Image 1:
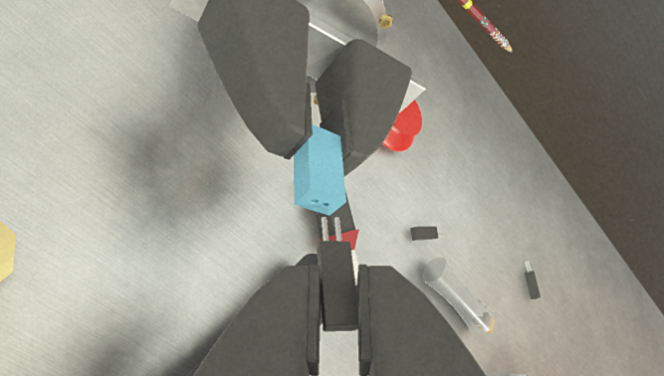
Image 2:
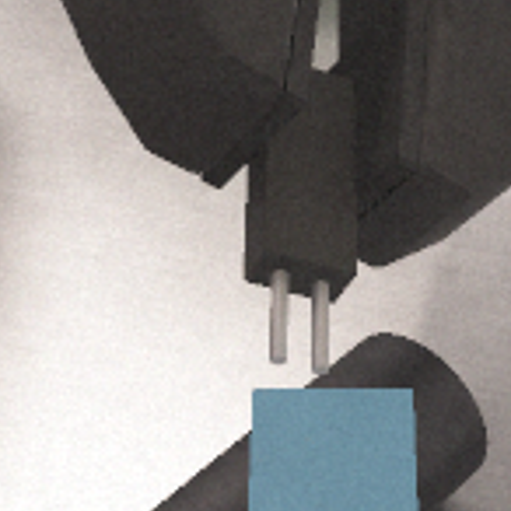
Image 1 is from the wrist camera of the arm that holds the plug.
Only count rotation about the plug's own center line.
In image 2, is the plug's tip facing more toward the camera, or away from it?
Toward
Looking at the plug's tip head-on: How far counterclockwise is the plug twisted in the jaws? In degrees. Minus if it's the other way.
11
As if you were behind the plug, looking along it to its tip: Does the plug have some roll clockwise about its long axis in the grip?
Yes
